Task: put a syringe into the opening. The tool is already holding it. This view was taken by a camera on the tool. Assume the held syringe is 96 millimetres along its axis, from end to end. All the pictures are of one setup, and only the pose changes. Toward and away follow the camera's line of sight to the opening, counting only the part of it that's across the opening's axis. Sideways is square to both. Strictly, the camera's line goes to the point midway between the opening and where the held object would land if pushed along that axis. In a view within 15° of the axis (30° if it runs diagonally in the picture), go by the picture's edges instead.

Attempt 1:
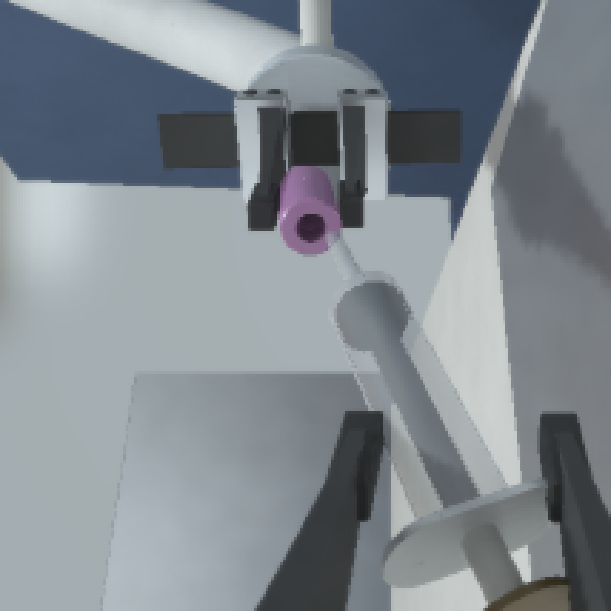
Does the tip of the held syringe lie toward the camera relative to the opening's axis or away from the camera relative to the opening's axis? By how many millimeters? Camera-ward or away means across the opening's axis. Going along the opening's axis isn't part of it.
Toward, 2.0 mm
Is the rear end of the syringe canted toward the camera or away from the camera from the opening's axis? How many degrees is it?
Away, 20°
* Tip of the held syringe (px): [334, 237]
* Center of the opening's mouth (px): [311, 227]
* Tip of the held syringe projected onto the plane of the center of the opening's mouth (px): [329, 217]
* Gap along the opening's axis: 15.7 mm

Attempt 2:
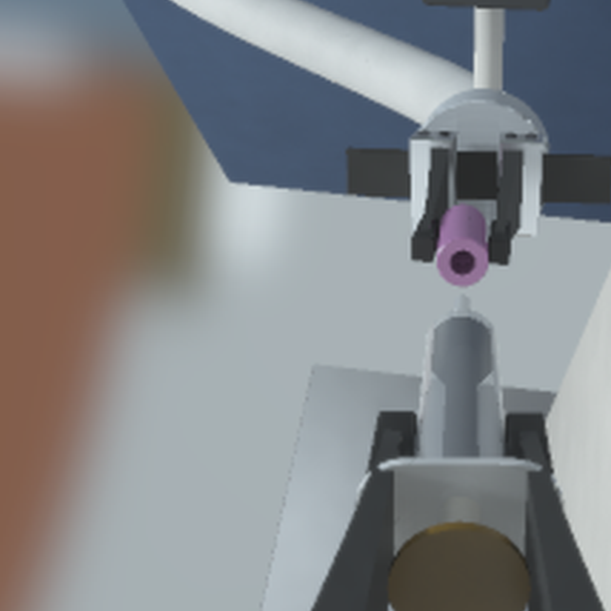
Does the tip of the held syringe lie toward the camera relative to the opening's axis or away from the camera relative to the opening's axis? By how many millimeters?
Toward, 0.9 mm
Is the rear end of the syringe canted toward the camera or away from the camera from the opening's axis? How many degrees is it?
0°
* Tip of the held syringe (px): [462, 301]
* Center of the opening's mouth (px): [462, 262]
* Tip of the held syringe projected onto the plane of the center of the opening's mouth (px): [463, 259]
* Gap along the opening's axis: 29.6 mm

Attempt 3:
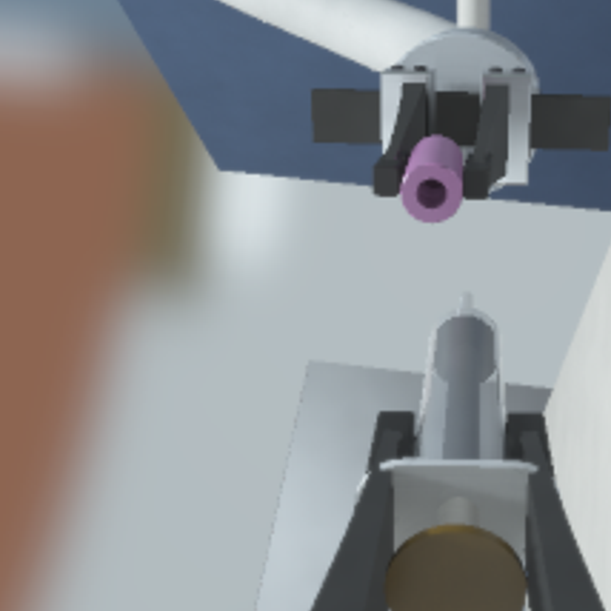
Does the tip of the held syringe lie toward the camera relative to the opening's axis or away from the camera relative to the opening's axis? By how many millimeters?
Away, 26.5 mm
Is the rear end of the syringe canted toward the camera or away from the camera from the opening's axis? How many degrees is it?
0°
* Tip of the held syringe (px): [467, 299]
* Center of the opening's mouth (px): [431, 194]
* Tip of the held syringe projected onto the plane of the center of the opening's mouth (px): [467, 297]
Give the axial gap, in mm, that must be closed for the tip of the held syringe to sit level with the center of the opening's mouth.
Hard to tell from this far: probably 0 to 3 mm. A closer look would help.

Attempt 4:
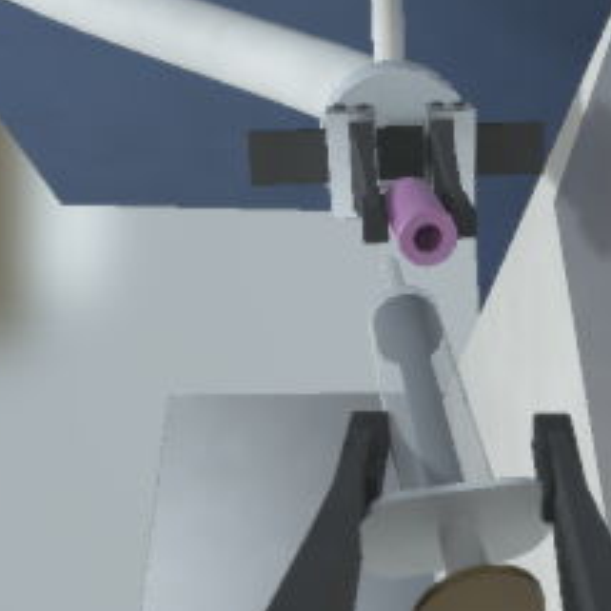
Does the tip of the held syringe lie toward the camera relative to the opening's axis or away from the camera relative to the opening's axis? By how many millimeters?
Away, 0.3 mm
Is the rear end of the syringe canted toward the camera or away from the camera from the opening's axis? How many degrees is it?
Away, 11°
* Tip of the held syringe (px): [390, 262]
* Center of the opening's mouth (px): [428, 238]
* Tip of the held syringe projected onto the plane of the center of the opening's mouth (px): [388, 257]
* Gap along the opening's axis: 4.0 mm

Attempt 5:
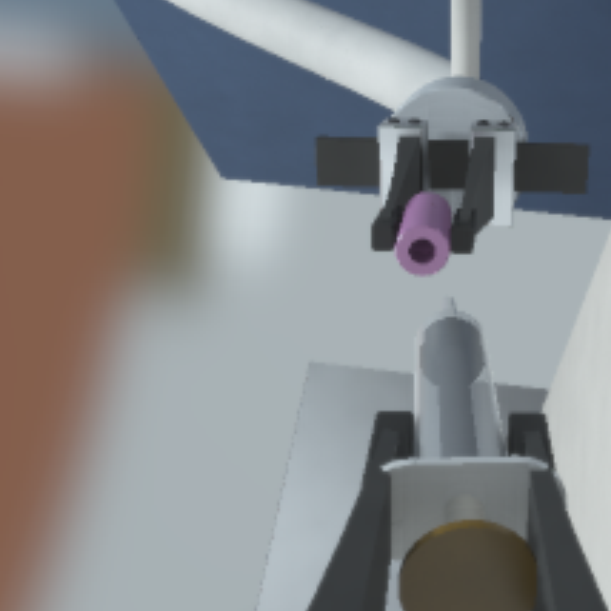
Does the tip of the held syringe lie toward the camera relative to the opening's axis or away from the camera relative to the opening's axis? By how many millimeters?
Away, 4.5 mm
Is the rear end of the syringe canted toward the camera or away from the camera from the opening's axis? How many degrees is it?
Toward, 1°
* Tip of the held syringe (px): [447, 302]
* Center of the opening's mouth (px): [422, 251]
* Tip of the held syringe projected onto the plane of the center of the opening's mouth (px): [449, 269]
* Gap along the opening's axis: 22.7 mm

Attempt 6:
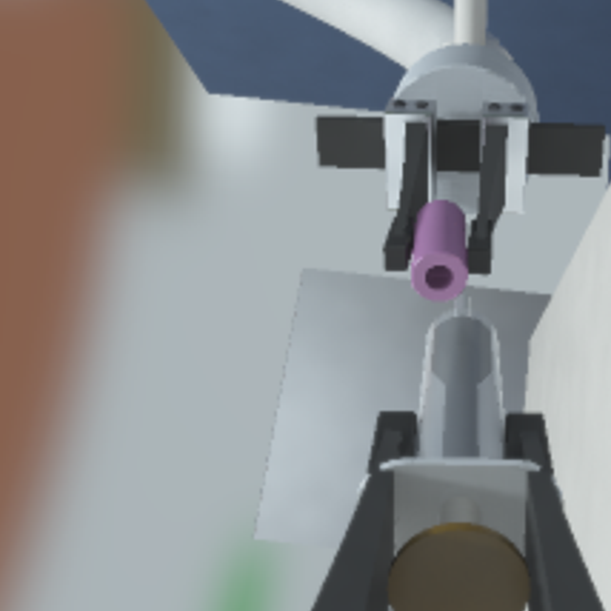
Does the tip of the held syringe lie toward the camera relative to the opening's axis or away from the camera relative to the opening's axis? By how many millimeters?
0.0 mm
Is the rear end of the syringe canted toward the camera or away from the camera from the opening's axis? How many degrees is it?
Toward, 8°
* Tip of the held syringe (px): [462, 300]
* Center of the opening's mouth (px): [439, 277]
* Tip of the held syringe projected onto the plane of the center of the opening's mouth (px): [462, 278]
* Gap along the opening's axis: 11.3 mm

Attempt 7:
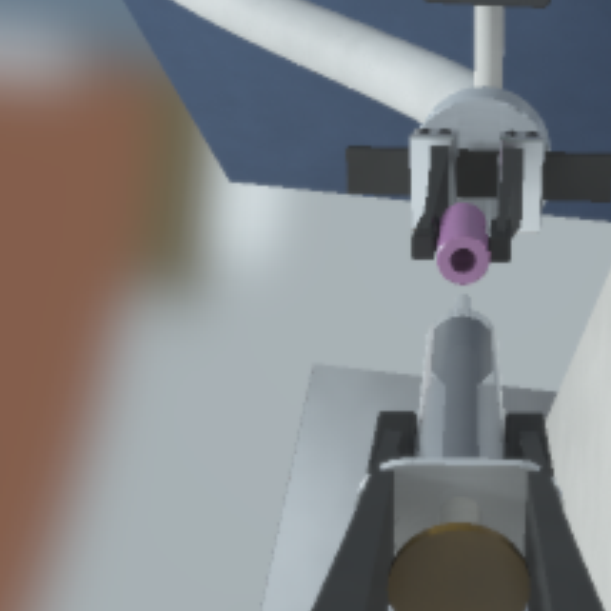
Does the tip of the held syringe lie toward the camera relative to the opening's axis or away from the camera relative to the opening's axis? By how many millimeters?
0.0 mm
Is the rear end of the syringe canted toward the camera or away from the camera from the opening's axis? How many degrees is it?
0°
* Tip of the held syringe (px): [462, 300]
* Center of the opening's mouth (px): [463, 260]
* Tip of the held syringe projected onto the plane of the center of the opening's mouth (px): [463, 260]
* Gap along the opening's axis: 28.3 mm
